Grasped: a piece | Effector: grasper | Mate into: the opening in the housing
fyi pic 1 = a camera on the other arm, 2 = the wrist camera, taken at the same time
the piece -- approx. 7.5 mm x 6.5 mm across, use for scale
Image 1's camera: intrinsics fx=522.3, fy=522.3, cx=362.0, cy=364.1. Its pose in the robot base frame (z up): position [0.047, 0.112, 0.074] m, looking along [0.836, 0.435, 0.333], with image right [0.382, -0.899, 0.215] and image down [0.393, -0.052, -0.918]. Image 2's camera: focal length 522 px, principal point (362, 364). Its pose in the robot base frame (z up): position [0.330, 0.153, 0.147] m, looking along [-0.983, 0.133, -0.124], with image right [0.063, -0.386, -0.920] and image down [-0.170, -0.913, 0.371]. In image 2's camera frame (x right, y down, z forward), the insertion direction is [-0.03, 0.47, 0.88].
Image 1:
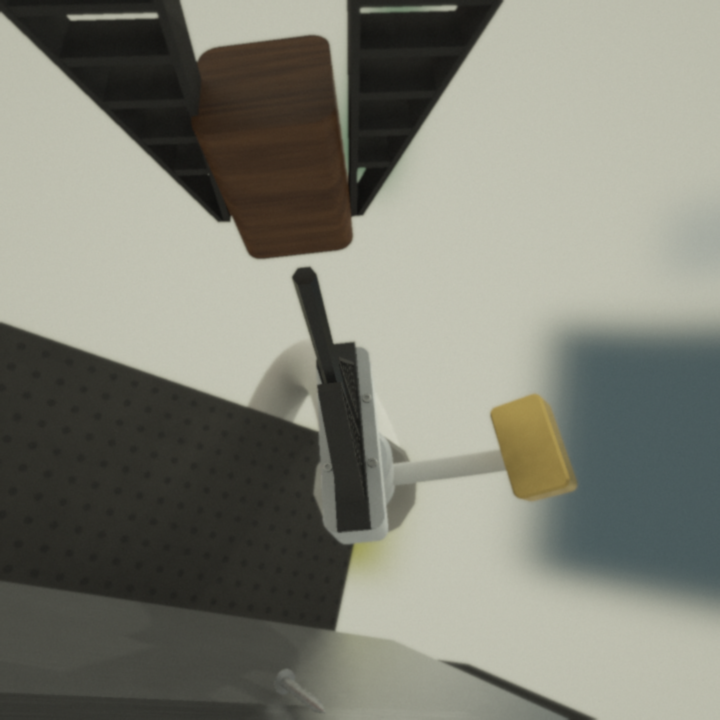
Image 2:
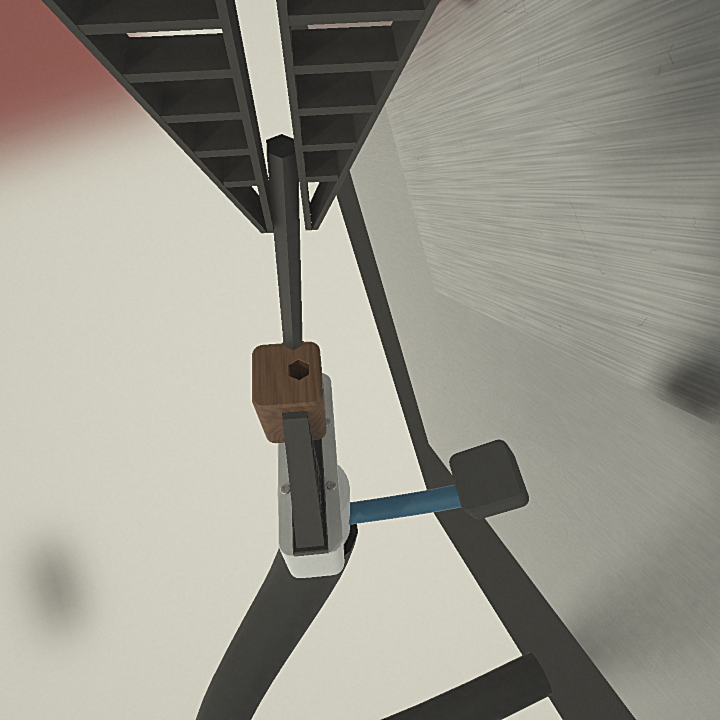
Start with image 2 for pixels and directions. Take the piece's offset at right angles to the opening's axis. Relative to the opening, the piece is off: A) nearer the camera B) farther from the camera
B

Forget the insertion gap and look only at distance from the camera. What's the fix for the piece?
Move it toward the camera.

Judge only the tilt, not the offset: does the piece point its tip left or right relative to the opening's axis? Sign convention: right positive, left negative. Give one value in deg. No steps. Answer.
-4

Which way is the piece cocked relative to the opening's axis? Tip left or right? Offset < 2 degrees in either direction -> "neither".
Left
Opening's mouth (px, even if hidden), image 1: (295, 231)
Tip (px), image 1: (304, 275)
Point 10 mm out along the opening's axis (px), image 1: (303, 256)
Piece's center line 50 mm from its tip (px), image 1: (328, 362)
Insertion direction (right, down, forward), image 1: [-0.08, -0.44, -0.90]
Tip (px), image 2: (293, 340)
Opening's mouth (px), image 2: (298, 369)
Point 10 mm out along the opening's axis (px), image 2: (296, 356)
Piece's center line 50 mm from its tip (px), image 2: (287, 241)
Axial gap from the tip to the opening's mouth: 19 mm
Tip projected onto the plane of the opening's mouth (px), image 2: (297, 366)
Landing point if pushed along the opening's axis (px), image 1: (290, 231)
